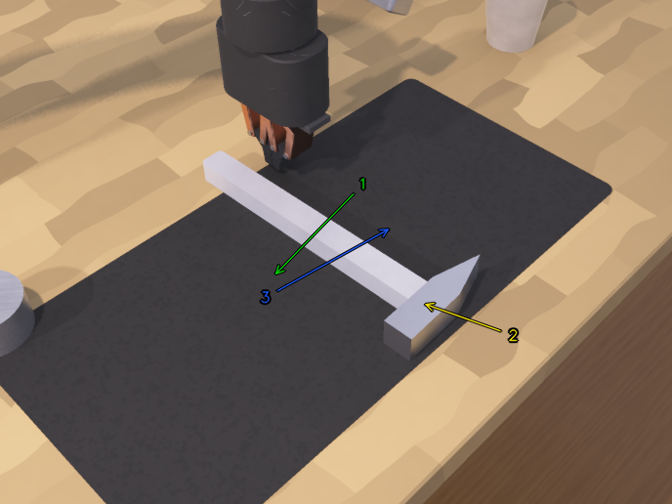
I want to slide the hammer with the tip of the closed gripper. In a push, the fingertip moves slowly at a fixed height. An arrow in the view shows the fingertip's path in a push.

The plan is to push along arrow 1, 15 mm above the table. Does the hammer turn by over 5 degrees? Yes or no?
Yes
